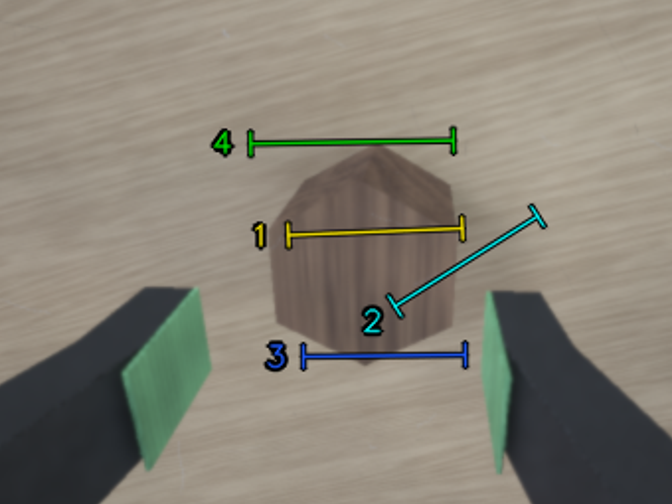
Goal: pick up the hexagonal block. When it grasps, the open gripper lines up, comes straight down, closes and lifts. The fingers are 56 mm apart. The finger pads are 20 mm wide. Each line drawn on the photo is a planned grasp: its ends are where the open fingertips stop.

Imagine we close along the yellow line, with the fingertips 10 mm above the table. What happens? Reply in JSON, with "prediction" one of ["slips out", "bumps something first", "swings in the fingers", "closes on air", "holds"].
{"prediction": "holds"}
